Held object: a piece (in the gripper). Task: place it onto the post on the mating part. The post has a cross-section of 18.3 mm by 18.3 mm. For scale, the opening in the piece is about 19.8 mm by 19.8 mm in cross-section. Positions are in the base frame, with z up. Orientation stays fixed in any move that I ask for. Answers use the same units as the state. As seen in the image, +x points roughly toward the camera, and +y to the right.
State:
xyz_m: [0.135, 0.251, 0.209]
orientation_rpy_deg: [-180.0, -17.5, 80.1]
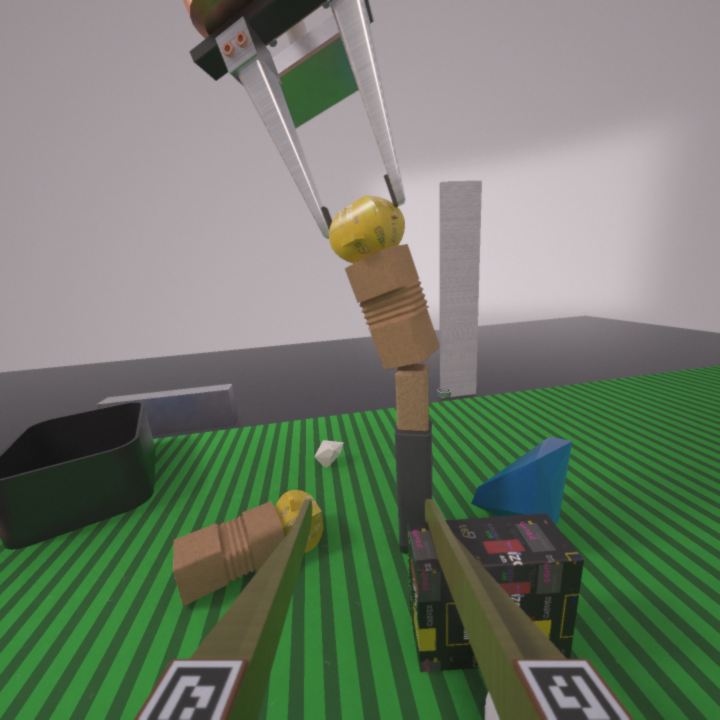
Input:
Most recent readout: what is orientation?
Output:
[-180.0, -17.5, 80.1]

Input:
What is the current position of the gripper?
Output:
[0.135, 0.251, 0.209]

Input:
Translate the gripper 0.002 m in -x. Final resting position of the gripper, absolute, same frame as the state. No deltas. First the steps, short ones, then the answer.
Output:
Now at [0.135, 0.251, 0.209]
Move by [-0.002, 0.000, 0.000]
x: 0.135 - 0.002 = 0.133
y: 0.251 + 0.000 = 0.251
z: 0.209 + 0.000 = 0.209
Final answer: [0.133, 0.251, 0.209]
